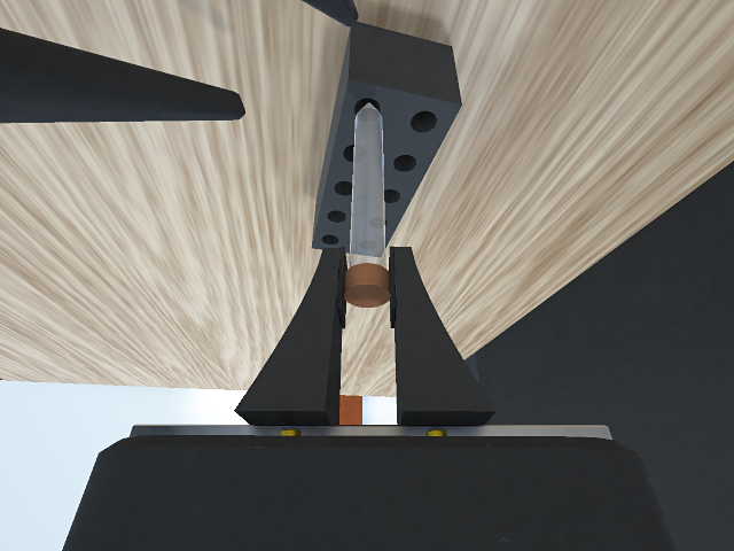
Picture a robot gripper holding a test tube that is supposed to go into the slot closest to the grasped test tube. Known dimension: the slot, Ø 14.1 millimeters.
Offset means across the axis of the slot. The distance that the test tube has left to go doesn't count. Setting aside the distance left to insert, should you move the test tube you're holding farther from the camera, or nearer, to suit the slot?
Farther
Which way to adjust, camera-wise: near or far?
Far.
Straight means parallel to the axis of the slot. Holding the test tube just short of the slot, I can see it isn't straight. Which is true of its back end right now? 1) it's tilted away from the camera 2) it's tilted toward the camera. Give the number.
2
